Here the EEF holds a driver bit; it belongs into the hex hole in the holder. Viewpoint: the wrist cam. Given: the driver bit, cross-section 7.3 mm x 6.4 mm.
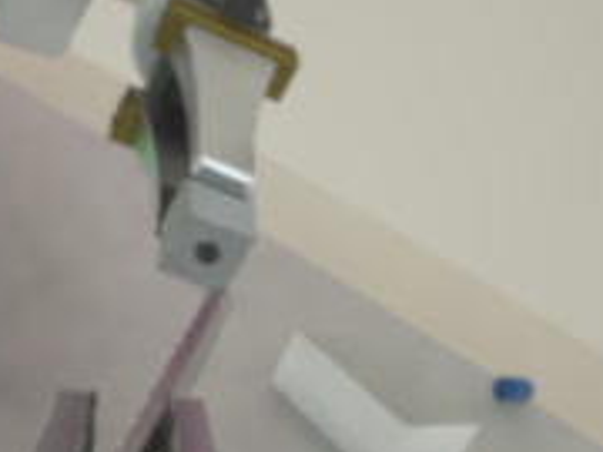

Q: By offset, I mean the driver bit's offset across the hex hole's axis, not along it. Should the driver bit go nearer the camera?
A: No
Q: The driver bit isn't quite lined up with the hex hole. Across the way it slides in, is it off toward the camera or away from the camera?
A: toward
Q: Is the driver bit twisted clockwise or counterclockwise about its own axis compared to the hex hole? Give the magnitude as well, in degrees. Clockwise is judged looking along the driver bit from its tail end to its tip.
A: Unclear from this view: somewhere between 14° clockwise and 20° counterclockwise. I'd look again from closer, or from another side.
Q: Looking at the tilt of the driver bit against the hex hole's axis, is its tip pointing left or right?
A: Right
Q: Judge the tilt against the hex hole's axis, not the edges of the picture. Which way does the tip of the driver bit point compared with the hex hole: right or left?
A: Right
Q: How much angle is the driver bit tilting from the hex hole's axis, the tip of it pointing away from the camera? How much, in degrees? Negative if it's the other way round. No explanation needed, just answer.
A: 13
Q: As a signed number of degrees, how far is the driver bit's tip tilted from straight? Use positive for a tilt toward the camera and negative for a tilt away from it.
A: -13°
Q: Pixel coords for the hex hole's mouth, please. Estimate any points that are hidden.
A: [207, 255]
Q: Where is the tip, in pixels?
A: [219, 300]
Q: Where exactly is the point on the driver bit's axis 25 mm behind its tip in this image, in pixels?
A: [193, 348]
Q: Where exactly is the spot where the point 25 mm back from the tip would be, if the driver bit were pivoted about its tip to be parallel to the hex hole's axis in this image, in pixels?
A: [220, 372]
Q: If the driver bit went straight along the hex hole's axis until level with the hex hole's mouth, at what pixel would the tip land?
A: [218, 234]
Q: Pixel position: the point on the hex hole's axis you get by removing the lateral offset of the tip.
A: [206, 321]
